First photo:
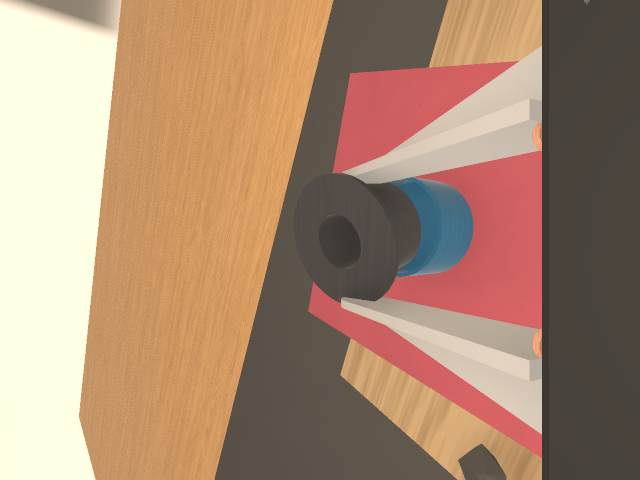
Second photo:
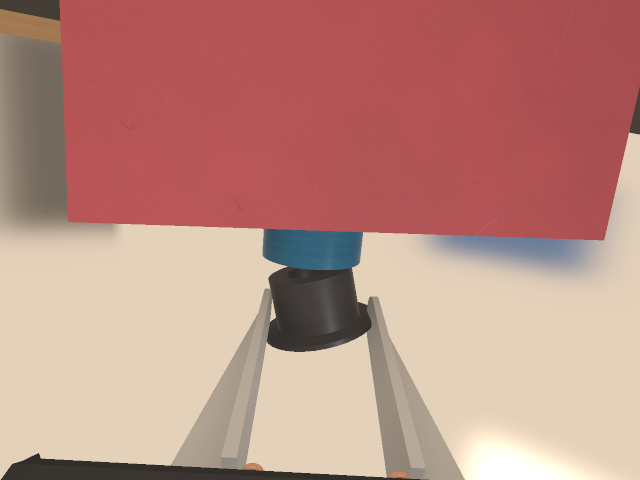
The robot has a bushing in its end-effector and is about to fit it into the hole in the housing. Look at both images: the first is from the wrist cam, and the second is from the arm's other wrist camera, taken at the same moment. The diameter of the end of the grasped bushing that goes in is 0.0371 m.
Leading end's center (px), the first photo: (381, 225)
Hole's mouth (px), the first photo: (397, 226)
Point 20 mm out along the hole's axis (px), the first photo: (364, 225)
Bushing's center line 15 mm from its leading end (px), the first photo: (357, 234)
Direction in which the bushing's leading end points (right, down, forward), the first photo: [0.71, -0.25, 0.66]
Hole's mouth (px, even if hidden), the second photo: (311, 256)
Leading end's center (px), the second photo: (309, 270)
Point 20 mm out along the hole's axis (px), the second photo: (307, 300)
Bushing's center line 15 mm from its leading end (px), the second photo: (315, 302)
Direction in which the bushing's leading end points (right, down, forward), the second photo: [-0.17, -0.97, -0.18]
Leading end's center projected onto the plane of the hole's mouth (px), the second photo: (311, 255)
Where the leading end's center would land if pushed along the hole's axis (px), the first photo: (392, 226)
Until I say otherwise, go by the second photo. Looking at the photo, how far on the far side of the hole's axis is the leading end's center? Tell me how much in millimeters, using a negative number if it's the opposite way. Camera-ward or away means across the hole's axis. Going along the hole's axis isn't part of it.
2.6
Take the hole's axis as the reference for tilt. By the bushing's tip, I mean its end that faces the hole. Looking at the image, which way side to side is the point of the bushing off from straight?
Left
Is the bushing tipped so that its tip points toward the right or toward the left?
Its tip points toward the left.
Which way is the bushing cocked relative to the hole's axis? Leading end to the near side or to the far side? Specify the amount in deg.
1° to the far side
